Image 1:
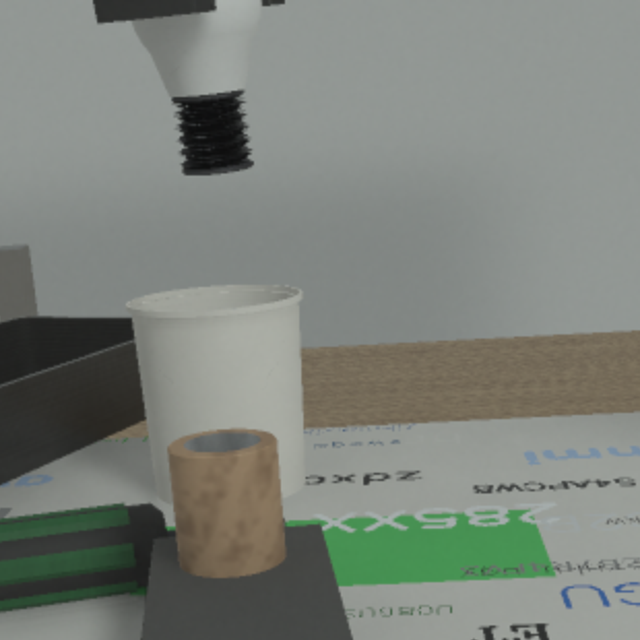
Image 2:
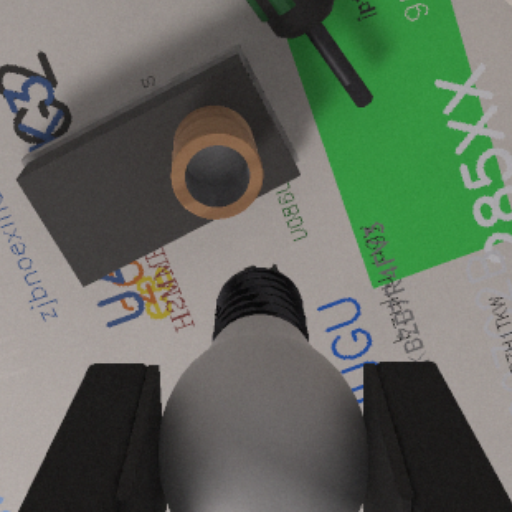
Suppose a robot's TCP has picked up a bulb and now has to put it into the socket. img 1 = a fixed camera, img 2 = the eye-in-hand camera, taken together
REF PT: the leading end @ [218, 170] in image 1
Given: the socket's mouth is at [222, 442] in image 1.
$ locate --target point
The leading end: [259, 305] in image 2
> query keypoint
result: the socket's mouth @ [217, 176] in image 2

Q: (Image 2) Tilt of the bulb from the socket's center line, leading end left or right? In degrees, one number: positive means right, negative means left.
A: 5.1
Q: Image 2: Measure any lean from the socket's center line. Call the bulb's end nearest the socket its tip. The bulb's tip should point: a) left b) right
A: a
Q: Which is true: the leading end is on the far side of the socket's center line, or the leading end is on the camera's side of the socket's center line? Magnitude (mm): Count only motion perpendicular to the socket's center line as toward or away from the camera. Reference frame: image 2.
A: 3.2 mm to the far side
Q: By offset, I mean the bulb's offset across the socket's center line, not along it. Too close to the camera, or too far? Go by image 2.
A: Too far.
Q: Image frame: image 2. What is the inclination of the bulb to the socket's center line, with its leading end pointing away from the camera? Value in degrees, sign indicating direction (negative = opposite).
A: 1.4
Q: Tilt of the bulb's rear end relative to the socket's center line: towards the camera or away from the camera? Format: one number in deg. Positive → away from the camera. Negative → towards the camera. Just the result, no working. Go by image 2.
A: -1.4
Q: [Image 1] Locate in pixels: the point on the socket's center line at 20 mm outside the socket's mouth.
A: [214, 359]
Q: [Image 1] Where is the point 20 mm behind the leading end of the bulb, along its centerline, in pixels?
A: [205, 78]
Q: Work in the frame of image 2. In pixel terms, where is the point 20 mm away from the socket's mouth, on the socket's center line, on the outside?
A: [220, 204]
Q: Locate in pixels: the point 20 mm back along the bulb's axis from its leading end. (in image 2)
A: [261, 373]
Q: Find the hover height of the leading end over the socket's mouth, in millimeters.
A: 62.7
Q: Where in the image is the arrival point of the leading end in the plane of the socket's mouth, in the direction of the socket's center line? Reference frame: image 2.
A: [236, 184]
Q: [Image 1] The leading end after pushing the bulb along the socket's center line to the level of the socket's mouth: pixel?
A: [241, 436]
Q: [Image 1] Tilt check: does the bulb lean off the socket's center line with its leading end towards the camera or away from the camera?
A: Away
